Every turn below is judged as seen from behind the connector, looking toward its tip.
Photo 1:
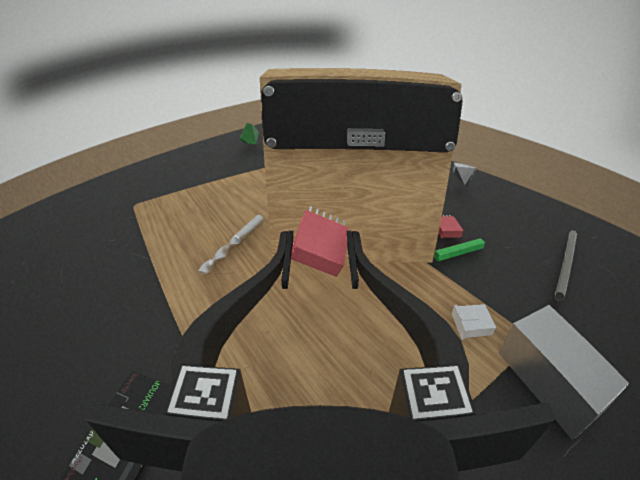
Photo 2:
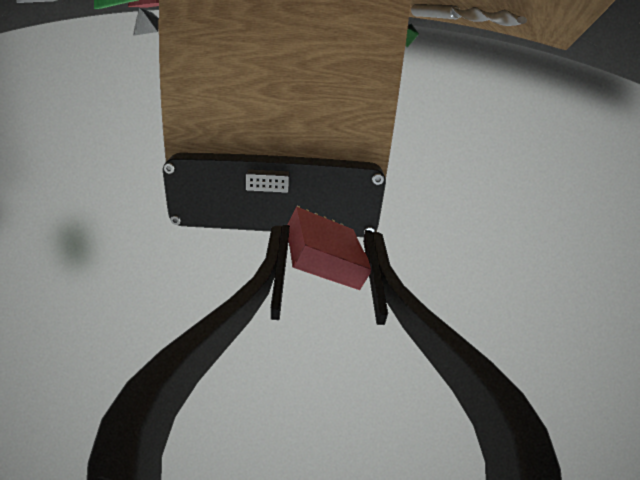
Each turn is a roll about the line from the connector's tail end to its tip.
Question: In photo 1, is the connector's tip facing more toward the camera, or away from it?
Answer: Away

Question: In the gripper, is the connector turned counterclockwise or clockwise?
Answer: Clockwise

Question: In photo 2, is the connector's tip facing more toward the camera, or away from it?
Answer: Away
